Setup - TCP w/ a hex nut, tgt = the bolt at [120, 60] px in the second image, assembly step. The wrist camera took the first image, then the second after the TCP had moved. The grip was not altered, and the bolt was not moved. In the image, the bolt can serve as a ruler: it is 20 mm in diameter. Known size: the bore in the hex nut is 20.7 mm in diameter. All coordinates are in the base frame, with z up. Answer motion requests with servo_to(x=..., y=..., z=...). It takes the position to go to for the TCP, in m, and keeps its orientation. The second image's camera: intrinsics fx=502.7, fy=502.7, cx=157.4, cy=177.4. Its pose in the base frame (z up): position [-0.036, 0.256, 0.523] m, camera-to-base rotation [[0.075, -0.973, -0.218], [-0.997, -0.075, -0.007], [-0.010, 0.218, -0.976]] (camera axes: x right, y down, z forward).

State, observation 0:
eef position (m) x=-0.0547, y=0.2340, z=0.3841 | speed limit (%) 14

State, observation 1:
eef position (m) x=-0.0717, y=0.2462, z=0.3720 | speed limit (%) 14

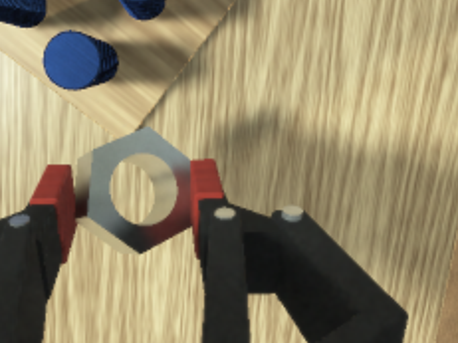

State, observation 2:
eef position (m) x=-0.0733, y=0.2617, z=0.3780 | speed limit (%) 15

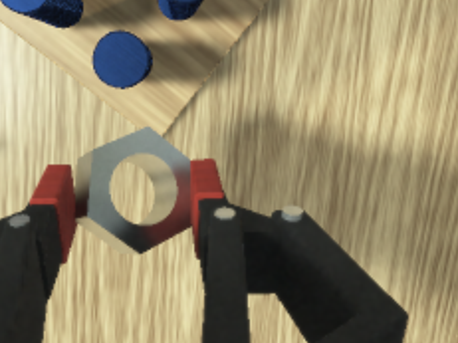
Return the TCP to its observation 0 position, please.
servo_to(x=-0.0547, y=0.2340, z=0.3841)

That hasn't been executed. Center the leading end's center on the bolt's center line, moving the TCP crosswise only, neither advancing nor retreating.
servo_to(x=-0.0321, y=0.2672, z=0.3780)
